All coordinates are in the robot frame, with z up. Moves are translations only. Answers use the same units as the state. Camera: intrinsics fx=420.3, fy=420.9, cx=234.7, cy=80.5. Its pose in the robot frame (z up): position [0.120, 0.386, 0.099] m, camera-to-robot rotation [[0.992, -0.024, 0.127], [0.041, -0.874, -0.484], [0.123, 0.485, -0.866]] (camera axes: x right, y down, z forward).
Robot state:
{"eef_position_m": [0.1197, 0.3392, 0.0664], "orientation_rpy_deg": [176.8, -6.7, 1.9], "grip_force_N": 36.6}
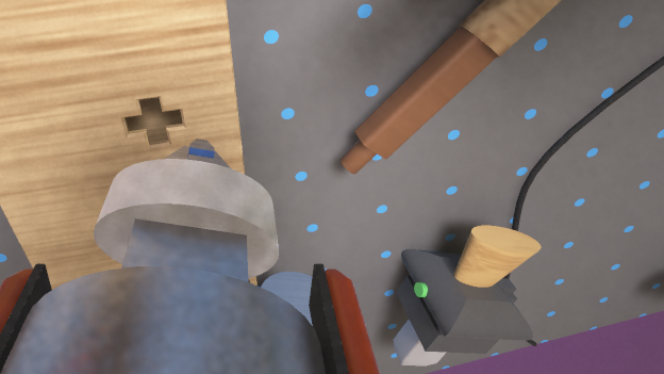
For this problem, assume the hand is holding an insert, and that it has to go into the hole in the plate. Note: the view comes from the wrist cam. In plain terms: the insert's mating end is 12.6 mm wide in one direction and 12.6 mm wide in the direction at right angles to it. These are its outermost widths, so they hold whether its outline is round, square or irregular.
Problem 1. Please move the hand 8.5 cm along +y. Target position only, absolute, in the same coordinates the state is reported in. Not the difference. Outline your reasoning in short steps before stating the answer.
Now at [0.1197, 0.3392, 0.0664]
Move by [0.0000, 0.0850, 0.0000]
x: 0.1197 + 0.0000 = 0.1197
y: 0.3392 + 0.0850 = 0.4242
z: 0.0664 + 0.0000 = 0.0664
Answer: [0.1197, 0.4242, 0.0664]
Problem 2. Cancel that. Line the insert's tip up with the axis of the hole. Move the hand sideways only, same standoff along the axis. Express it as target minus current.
[-0.0097, -0.0098, 0.0000]
